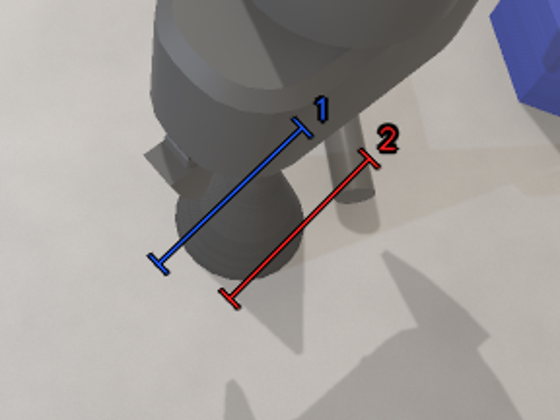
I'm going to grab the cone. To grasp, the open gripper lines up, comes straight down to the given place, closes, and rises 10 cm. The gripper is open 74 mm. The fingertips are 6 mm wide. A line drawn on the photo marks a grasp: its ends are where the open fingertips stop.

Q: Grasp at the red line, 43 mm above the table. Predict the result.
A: The fingers miss it, and close on air.
